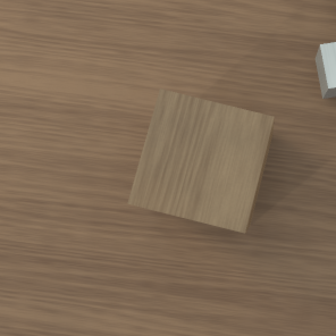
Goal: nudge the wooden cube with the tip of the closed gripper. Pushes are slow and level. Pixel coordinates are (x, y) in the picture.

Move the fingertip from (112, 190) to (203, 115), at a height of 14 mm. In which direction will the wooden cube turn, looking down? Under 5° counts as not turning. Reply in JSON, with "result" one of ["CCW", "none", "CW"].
{"result": "CW"}
